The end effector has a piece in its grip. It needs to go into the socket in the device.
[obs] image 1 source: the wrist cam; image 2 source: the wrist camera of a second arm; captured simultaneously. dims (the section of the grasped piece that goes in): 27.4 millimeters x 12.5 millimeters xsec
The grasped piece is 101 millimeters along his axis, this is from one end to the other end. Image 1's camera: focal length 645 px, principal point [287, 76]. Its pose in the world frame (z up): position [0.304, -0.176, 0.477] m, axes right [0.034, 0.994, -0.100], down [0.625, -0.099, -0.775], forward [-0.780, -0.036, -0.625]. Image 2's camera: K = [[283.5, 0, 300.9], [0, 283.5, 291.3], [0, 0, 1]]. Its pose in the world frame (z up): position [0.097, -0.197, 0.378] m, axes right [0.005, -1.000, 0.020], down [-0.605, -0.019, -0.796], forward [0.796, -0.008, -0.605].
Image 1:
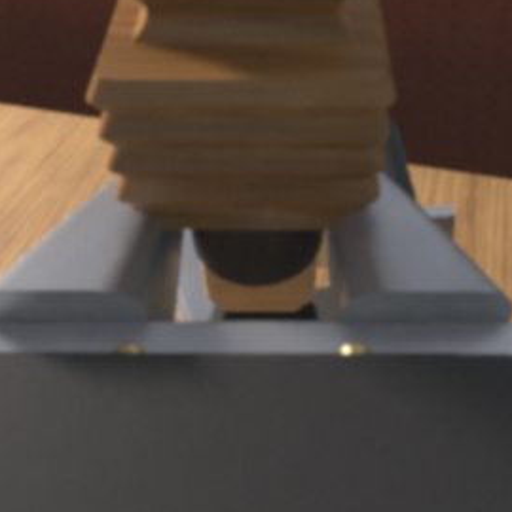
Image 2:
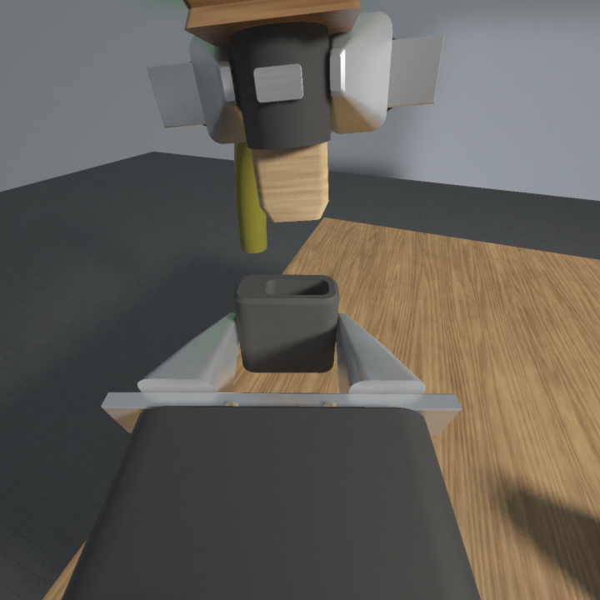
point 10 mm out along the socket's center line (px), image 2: [297, 267]
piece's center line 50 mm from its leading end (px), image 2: [281, 63]
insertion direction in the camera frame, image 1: [0.08, 0.71, 0.70]
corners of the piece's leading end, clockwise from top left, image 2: [272, 214], [320, 211], [320, 219], [269, 222]
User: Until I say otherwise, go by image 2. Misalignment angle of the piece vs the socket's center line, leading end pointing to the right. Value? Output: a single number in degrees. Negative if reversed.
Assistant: 5
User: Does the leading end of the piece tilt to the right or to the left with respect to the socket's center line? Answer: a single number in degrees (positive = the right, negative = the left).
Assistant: 5
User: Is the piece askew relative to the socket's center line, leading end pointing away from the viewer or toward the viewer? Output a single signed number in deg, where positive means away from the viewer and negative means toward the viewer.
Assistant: 2
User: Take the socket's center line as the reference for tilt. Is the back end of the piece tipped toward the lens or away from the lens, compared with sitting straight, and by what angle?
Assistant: Toward the lens, 2°
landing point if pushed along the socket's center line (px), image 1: [272, 342]
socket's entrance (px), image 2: [297, 286]
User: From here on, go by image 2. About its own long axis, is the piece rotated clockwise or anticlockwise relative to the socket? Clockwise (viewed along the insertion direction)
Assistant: clockwise
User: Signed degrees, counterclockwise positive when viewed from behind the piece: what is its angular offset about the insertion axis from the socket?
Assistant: -2
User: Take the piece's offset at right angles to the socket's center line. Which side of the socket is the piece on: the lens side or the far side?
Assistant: the far side
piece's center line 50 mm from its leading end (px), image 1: [254, 167]
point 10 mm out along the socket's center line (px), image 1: [266, 309]
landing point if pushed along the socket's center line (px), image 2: [296, 281]
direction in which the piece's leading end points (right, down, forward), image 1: [0.00, 0.74, 0.67]
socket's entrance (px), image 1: [270, 325]
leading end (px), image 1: [261, 293]
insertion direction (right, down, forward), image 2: [0.00, 0.85, 0.52]
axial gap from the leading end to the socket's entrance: 30.5 mm
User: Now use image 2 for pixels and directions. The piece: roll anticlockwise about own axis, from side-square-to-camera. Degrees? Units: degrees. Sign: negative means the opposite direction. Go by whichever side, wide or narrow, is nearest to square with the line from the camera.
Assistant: -5
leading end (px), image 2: [295, 217]
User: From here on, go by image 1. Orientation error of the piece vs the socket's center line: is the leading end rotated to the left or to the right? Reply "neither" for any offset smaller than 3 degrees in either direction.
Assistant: left
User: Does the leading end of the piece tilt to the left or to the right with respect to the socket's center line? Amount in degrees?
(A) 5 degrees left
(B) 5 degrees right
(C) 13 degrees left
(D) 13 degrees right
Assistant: A
